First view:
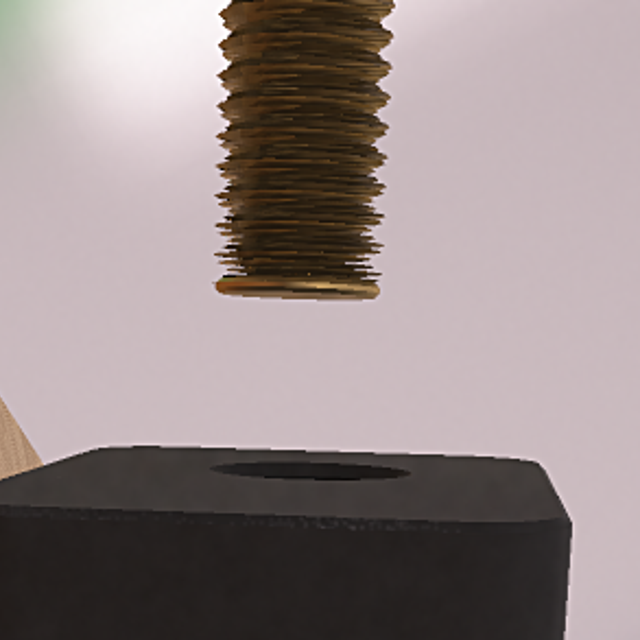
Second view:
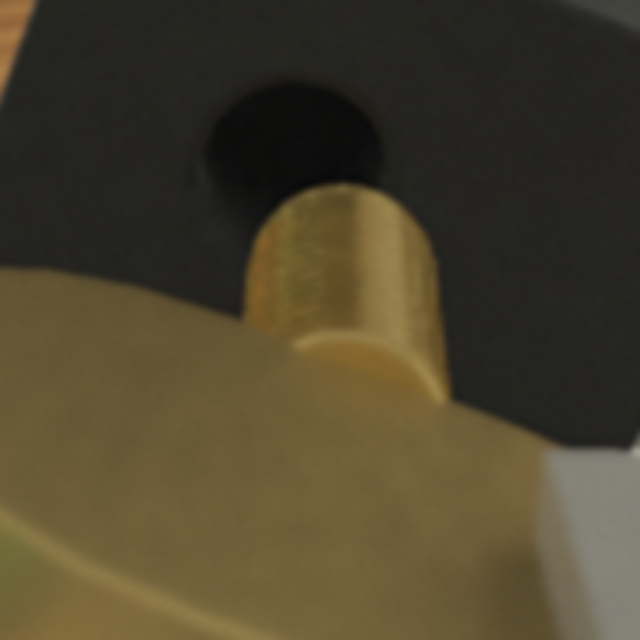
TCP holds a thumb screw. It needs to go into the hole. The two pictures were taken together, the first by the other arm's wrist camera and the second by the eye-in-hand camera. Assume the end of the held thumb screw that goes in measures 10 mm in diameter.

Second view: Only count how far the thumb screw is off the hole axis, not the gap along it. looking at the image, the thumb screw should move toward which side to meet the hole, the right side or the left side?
the left side
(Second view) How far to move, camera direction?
2.0 mm toward the camera.
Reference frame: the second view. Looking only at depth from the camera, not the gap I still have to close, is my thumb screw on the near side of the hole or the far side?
It's on the far side.
